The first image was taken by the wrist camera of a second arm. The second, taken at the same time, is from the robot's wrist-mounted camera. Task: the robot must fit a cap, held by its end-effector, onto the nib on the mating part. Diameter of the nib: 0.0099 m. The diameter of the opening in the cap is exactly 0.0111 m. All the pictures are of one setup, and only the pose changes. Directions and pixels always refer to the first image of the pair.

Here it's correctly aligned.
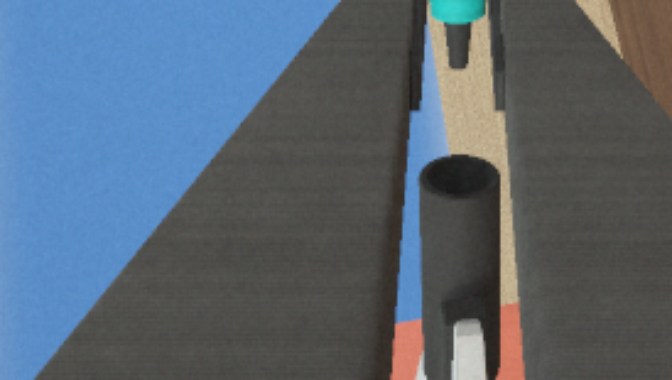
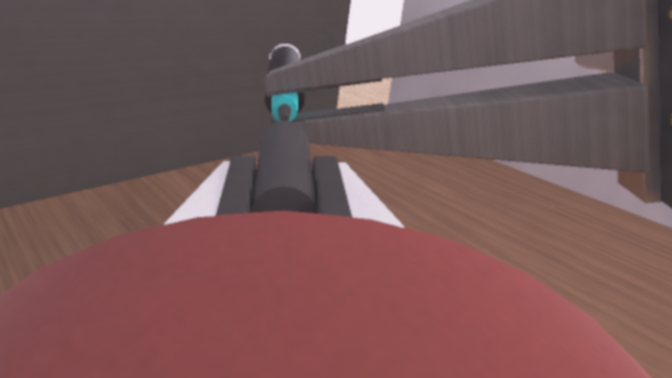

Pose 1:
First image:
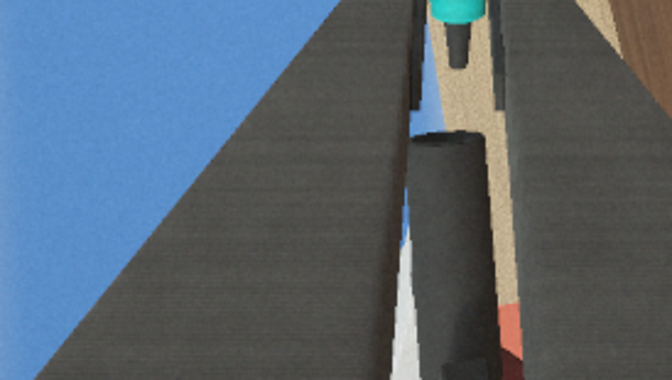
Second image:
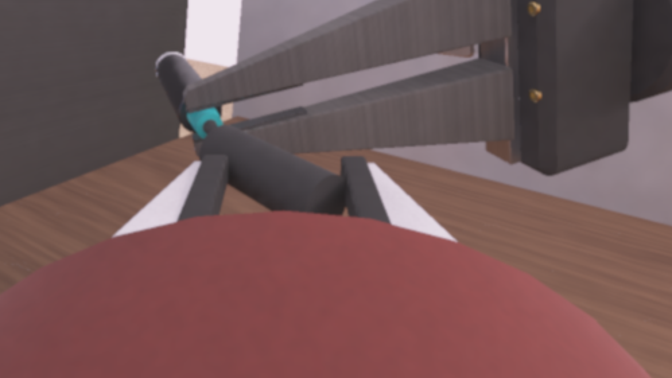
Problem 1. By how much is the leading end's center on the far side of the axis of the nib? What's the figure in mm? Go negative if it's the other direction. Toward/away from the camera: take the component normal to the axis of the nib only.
2.0
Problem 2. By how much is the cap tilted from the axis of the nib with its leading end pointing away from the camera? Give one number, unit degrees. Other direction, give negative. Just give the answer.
21
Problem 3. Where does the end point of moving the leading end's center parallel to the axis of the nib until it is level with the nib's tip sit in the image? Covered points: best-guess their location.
x=442, y=60
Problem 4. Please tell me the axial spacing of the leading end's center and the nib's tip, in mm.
14.4 mm

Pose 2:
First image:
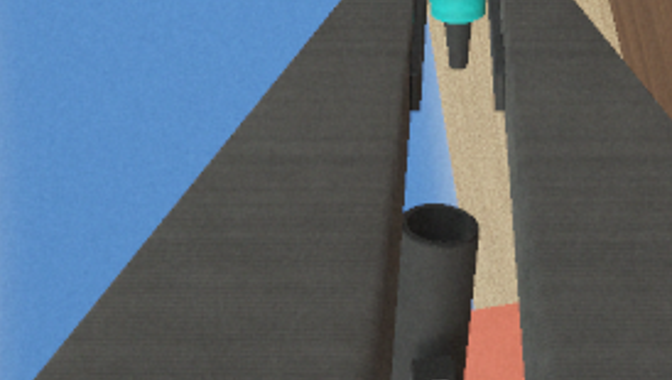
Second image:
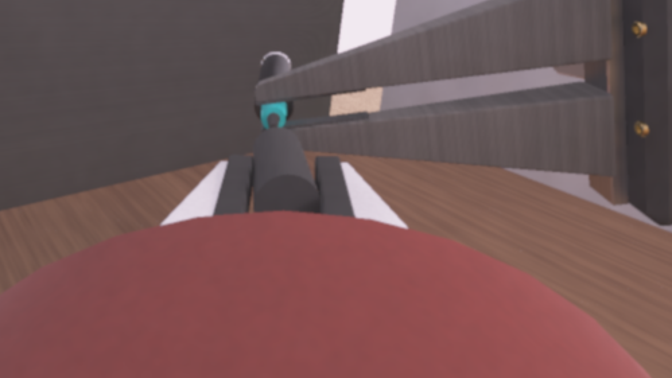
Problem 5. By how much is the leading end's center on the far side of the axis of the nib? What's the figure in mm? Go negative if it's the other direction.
-2.1
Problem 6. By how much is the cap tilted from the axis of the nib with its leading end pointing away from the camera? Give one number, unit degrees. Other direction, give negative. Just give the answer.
4
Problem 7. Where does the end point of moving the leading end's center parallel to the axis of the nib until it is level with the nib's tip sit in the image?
x=436, y=72
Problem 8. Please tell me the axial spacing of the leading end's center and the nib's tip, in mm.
28.6 mm

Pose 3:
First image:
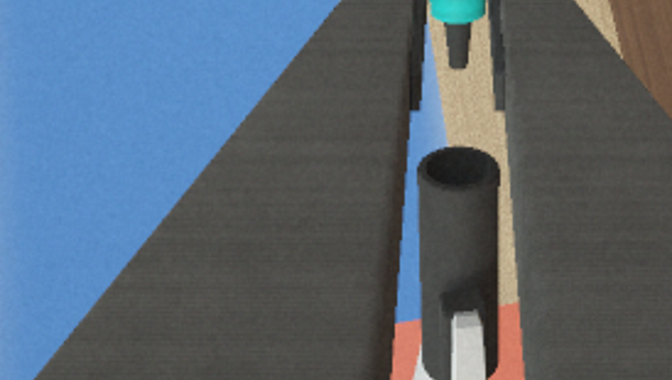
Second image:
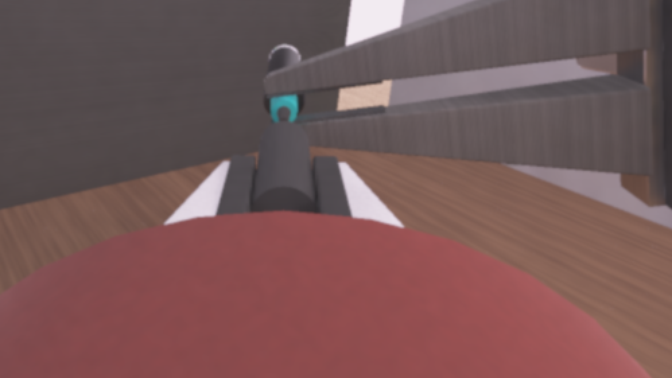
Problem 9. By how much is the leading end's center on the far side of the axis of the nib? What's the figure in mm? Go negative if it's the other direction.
-0.3
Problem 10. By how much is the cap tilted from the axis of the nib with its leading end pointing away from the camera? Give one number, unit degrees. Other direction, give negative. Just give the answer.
0
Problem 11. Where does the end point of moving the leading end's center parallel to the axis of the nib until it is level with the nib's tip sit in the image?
x=457, y=66
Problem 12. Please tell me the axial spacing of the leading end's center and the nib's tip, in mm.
18.8 mm
